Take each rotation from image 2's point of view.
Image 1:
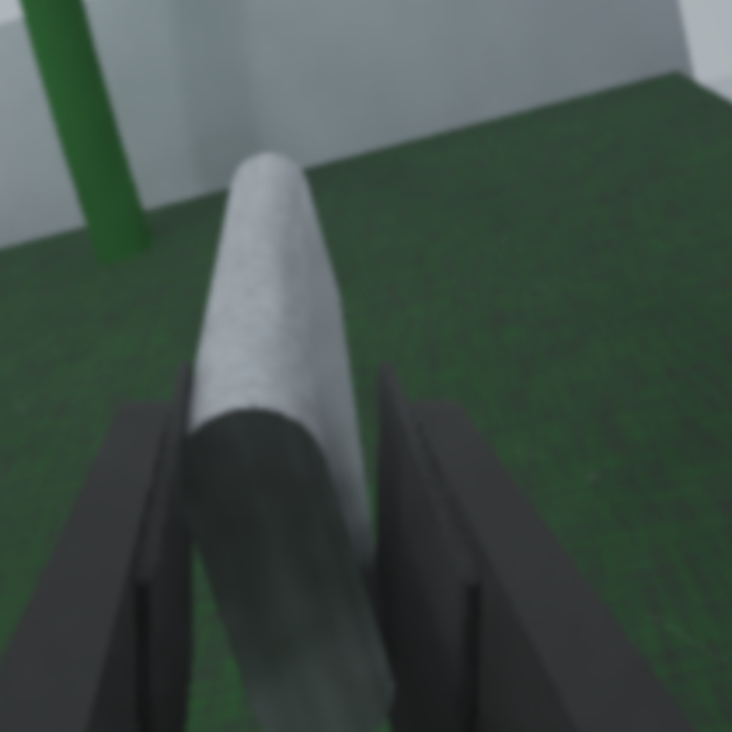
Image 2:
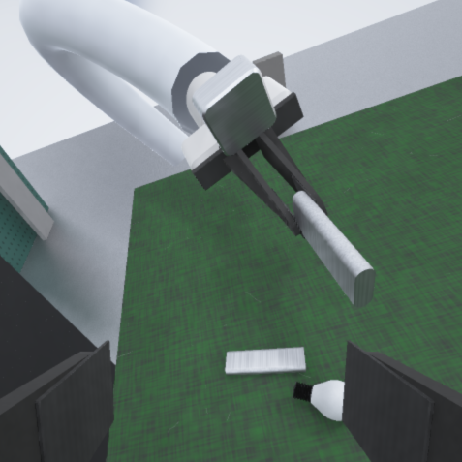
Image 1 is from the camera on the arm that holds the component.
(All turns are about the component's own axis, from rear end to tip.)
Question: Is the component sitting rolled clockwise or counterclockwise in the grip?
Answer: Clockwise
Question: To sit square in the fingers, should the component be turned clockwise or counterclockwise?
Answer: Counterclockwise
